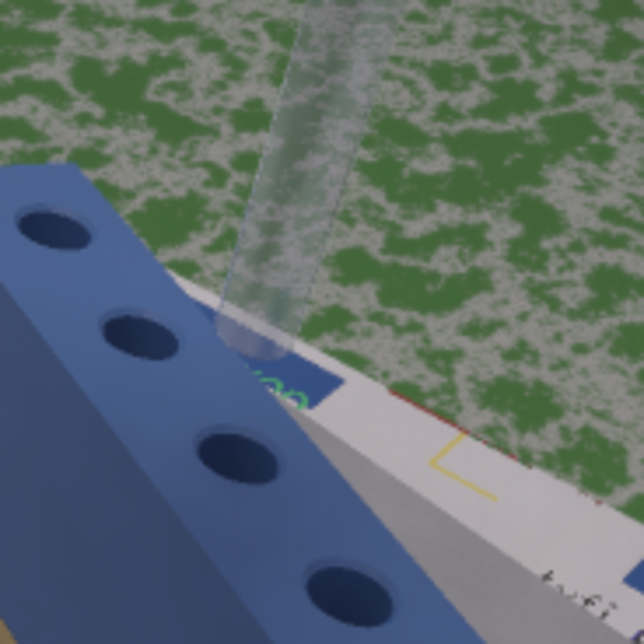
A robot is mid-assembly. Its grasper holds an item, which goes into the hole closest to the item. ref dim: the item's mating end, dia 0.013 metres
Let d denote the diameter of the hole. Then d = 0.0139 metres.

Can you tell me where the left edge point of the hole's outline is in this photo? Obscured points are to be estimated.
[200, 440]
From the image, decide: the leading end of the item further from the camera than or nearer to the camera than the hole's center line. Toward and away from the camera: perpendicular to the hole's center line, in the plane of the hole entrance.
nearer
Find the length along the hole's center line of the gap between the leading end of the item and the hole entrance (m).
0.025 m
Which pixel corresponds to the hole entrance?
[240, 453]
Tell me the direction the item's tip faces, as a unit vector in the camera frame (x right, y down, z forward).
[-0.21, 0.73, 0.65]
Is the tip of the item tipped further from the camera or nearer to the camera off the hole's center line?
further
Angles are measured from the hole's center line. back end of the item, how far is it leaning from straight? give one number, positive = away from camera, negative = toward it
-5°
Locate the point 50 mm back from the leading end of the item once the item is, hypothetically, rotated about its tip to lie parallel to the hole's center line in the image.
[345, 47]
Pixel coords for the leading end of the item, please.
[253, 335]
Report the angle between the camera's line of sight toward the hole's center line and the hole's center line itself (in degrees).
55°
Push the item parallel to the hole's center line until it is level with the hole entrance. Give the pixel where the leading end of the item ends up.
[213, 460]
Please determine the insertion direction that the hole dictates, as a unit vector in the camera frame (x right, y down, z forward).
[-0.24, 0.78, 0.58]
